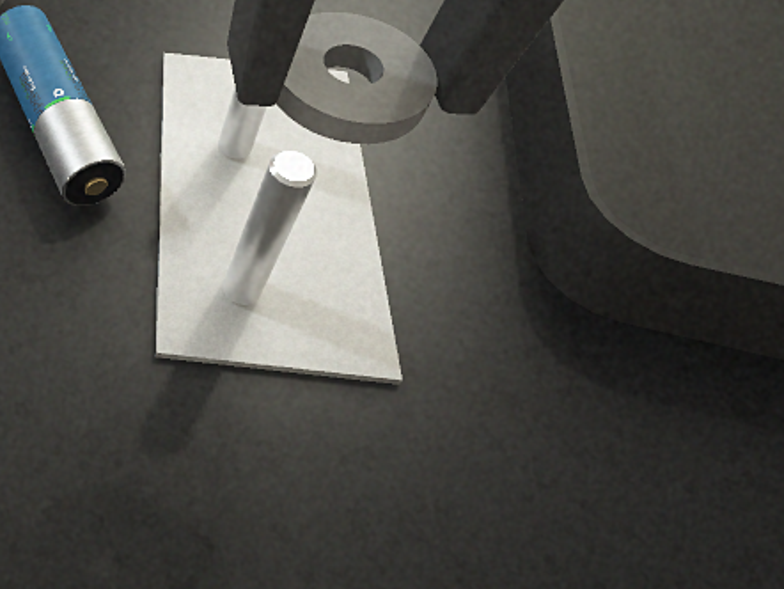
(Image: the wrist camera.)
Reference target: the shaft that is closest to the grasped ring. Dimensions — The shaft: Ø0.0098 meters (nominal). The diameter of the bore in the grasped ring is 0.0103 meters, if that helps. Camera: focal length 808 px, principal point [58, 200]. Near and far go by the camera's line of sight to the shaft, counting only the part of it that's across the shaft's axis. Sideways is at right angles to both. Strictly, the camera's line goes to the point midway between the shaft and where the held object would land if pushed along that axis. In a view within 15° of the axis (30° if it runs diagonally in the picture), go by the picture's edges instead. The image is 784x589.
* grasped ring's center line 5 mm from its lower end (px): [353, 65]
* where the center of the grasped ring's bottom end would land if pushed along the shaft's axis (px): [303, 177]
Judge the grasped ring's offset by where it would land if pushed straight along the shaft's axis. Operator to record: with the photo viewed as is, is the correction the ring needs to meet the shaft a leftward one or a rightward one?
Leftward
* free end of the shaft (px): [294, 165]
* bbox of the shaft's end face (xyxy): [274, 151, 314, 181]
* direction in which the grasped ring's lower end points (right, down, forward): [-0.03, 0.62, 0.79]
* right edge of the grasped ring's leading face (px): [423, 114]
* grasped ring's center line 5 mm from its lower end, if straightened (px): [353, 65]
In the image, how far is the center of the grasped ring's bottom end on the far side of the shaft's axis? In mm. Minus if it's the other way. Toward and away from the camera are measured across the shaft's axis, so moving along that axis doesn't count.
-2.1
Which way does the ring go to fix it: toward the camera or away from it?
Away from the camera, 2.1 mm.
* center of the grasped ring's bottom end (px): [344, 86]
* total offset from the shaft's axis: 3.3 mm
